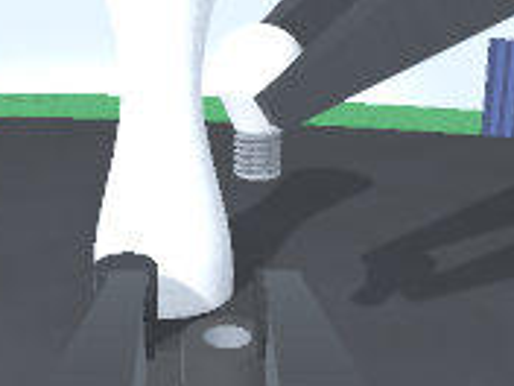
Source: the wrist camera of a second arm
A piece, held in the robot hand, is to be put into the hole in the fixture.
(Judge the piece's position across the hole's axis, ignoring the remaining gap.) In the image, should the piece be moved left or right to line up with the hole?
Left
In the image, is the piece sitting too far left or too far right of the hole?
Right
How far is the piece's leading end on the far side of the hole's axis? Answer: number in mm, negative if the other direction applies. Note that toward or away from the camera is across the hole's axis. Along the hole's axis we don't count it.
6.1
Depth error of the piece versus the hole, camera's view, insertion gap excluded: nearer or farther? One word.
farther
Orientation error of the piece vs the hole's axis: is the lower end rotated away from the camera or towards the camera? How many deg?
0.0°
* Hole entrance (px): (227, 336)
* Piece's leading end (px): (256, 173)
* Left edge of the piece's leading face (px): (234, 172)
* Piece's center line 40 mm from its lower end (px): (260, 38)
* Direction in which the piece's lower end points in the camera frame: [-0.01, 0.91, 0.41]
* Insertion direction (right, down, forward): [-0.01, 0.91, 0.41]
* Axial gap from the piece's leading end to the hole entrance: 50.8 mm
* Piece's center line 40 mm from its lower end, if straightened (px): (260, 38)
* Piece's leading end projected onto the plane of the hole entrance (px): (252, 328)
